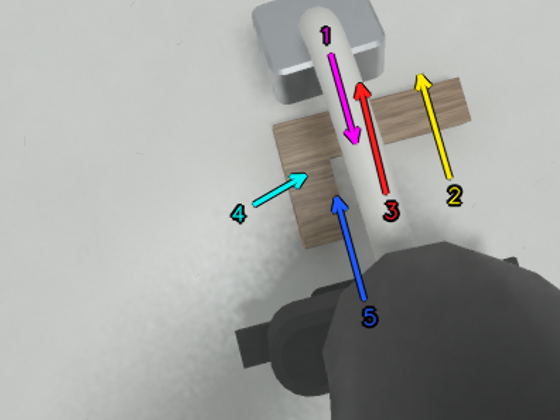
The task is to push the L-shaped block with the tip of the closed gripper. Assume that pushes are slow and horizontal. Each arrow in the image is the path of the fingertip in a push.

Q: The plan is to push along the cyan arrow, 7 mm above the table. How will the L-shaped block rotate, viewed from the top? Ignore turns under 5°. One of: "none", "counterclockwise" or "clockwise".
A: none
